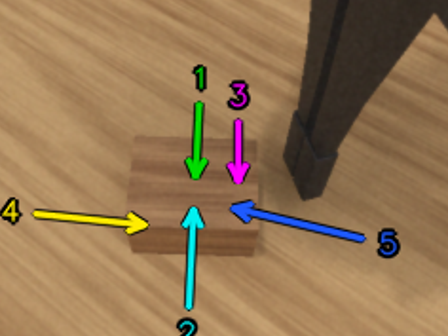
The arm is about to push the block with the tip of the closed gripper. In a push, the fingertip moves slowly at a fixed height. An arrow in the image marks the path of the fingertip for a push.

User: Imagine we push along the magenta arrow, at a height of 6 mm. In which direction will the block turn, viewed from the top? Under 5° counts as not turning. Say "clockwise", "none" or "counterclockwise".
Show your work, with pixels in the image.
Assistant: The push goes from (238, 121) to (238, 180).
In the image, it goes mostly down.
The center of mass is at (194, 196). Projected to the push's height, it's at (194, 203).
The push's line passes right of the center of mass.
Pushing down, right of the center of mass, turns it clockwise.
Answer: clockwise
